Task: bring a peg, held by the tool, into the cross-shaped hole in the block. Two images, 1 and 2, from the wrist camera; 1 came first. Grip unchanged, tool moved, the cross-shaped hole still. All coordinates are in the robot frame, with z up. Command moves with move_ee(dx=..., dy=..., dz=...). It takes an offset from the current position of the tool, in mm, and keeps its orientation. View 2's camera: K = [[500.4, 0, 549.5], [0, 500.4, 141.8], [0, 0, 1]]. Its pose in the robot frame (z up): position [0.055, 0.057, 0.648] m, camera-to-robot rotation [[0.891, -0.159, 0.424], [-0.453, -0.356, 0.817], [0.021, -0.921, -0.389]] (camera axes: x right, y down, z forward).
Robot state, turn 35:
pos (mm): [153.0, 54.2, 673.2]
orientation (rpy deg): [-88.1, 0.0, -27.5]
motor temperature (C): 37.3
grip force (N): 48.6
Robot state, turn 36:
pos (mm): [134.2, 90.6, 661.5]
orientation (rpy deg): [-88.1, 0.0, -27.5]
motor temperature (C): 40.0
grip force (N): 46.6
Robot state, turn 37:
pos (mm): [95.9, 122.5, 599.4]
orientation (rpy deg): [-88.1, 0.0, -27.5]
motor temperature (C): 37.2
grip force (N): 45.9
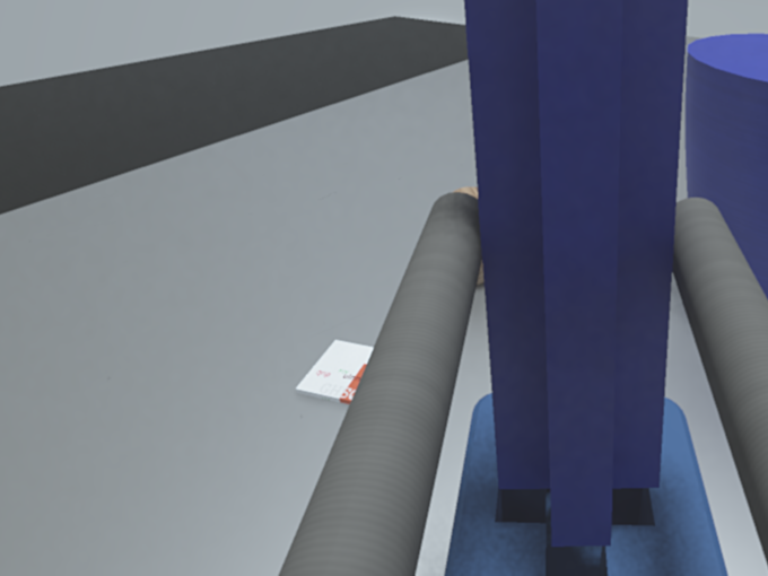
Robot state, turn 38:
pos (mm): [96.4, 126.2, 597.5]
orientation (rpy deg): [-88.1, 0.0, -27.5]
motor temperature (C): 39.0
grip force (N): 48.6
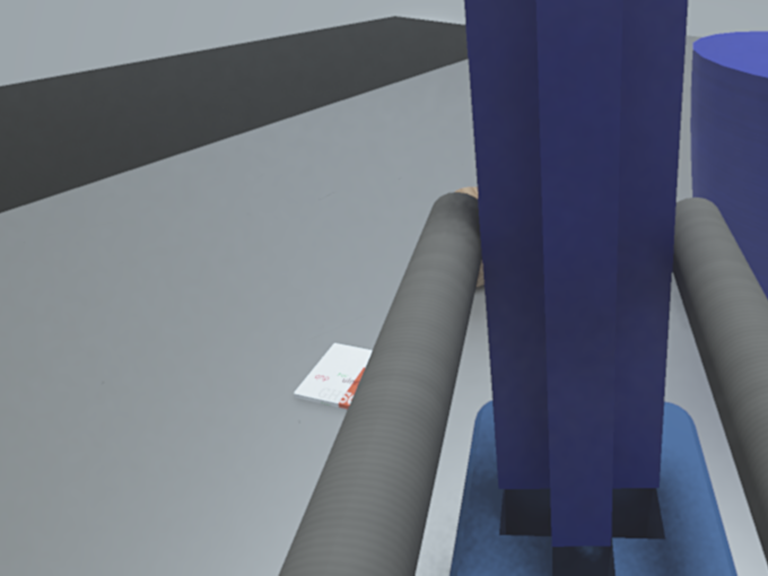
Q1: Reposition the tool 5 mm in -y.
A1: move_ee(dx=0.0, dy=-5.0, dz=0.0)
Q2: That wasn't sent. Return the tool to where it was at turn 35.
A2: move_ee(dx=56.6, dy=-72.0, dz=75.7)
